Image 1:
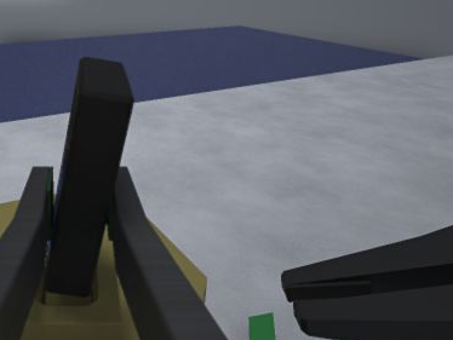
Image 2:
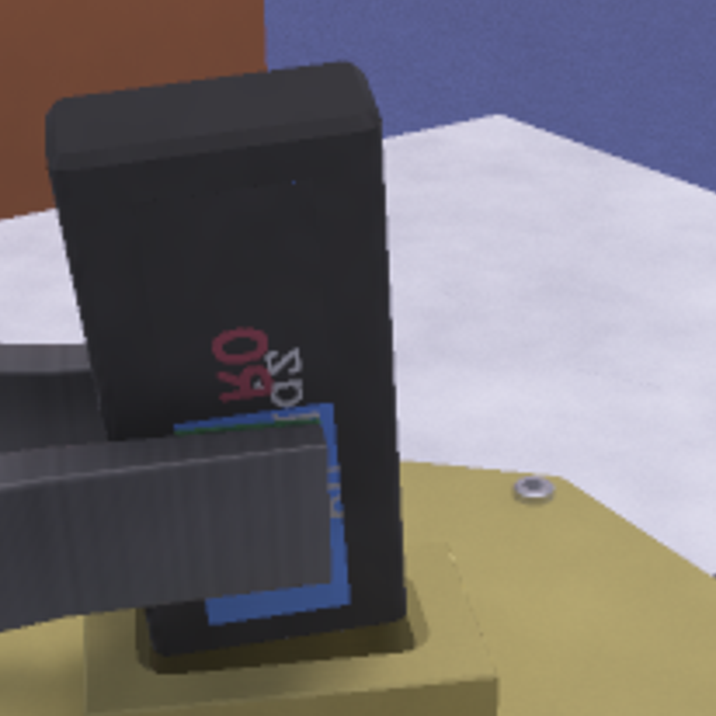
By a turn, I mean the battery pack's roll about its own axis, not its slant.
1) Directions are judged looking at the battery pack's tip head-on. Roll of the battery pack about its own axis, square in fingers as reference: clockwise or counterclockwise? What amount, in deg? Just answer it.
0 deg

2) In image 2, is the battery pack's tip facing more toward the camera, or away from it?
away
